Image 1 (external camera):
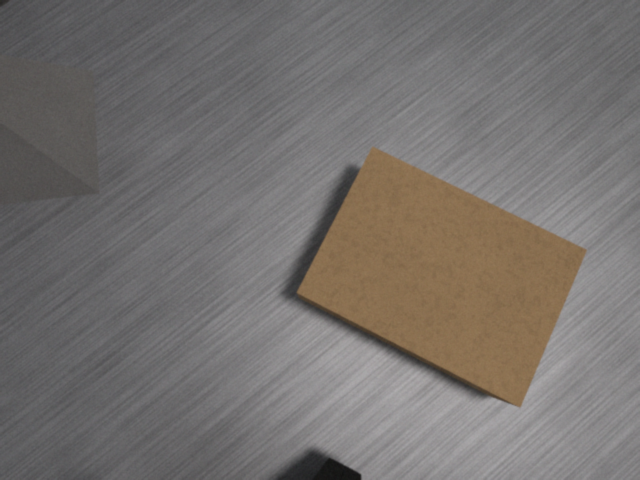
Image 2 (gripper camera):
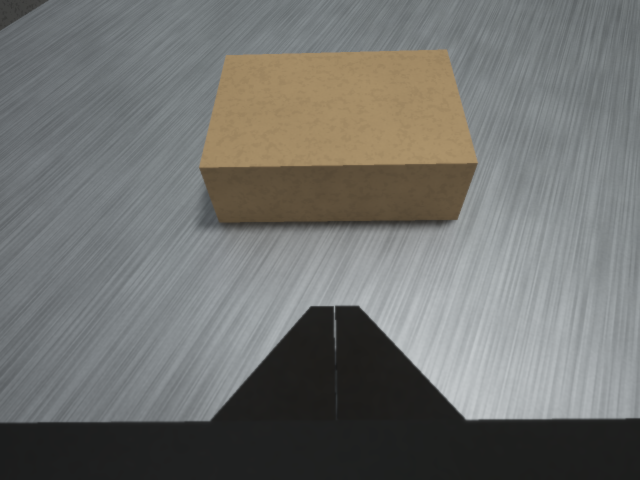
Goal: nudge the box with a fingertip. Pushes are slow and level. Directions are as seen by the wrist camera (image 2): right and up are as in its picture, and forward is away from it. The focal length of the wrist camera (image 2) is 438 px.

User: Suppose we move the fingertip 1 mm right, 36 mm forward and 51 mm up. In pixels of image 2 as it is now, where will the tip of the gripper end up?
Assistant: (334, 142)

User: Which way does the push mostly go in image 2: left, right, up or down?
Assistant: up

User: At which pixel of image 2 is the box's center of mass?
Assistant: (336, 133)

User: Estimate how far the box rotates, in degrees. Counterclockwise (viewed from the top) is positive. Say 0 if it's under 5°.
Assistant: 0
